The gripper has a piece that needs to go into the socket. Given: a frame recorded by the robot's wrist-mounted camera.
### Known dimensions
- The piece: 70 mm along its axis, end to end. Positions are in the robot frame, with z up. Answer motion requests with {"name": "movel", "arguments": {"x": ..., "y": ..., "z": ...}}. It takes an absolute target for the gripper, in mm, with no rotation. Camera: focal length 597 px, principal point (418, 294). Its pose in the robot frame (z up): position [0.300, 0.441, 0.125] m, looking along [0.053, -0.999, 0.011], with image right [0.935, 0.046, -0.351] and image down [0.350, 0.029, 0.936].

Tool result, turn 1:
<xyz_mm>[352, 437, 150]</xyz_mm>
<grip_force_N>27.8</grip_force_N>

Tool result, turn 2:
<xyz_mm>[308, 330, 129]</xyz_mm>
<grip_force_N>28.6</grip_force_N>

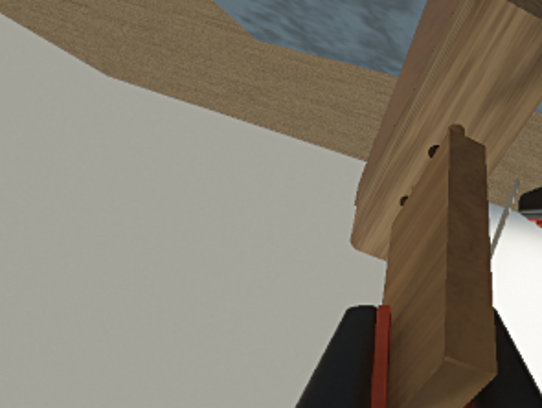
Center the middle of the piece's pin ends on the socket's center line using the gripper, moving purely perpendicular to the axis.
{"name": "movel", "arguments": {"x": 308, "y": 320, "z": 140}}
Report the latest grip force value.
28.6 N
